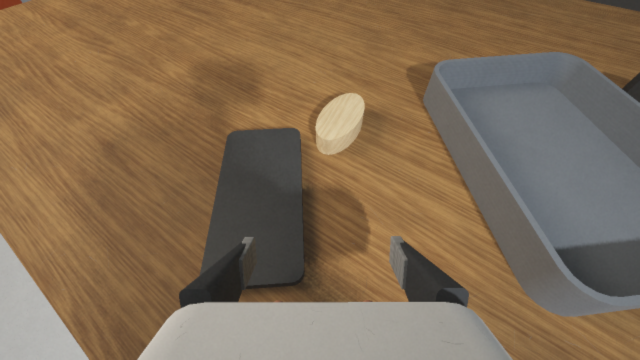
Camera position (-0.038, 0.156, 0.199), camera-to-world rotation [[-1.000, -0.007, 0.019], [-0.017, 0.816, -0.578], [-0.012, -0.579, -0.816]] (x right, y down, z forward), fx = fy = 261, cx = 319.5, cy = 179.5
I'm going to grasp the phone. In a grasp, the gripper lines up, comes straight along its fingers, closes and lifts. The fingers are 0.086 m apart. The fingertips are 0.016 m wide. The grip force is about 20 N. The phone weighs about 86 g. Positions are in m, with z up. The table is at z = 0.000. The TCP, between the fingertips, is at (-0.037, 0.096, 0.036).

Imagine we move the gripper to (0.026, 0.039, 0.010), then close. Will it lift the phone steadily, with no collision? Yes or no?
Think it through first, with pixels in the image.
Open fingertips: (199, 195) and (299, 195)
Their height above the table: 0.010 m
Way in: a finger hits the phone at (302, 209).
Answer: No

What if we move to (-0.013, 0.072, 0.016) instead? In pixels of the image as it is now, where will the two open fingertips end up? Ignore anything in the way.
(235, 228) and (347, 227)
